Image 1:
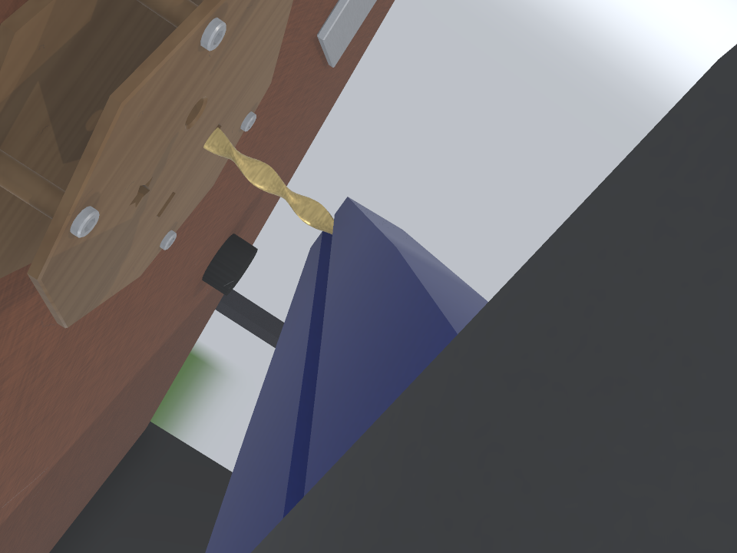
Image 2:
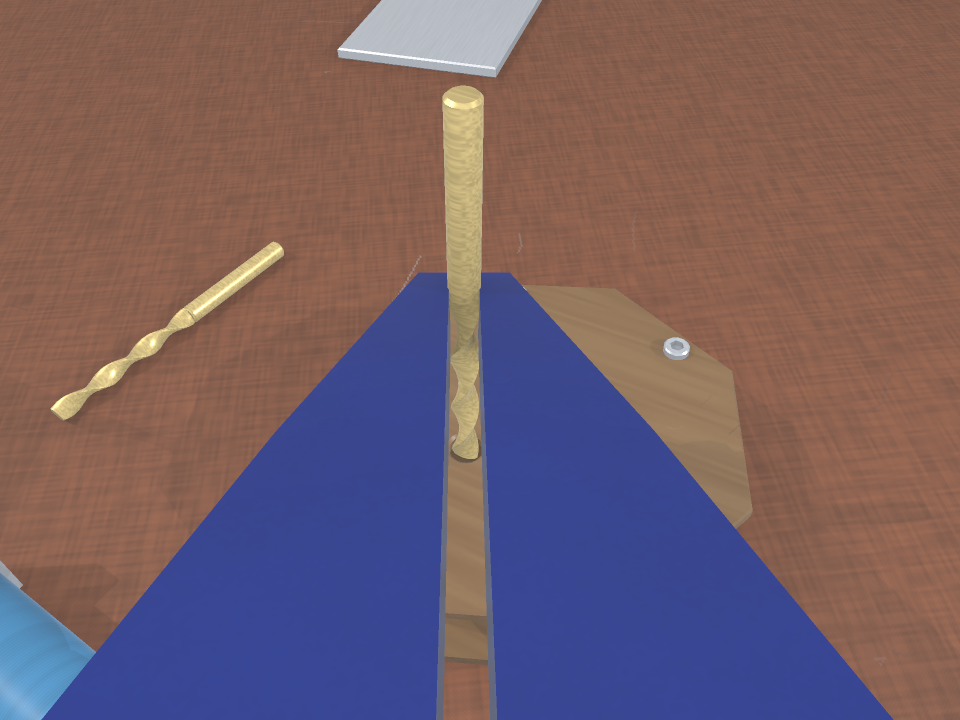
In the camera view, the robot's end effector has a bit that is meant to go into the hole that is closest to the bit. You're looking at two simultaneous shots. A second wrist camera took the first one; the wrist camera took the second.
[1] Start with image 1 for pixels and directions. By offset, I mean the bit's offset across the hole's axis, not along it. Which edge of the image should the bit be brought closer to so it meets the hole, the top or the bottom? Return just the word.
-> top
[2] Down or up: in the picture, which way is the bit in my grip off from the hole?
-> down
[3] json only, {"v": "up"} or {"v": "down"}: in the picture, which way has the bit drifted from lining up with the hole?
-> {"v": "down"}
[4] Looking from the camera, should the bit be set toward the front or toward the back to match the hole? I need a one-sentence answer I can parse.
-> It should be set toward the back.
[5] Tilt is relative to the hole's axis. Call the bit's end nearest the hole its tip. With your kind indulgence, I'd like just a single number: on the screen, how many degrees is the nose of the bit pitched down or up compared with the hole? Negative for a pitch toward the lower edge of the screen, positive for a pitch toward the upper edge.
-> +3°
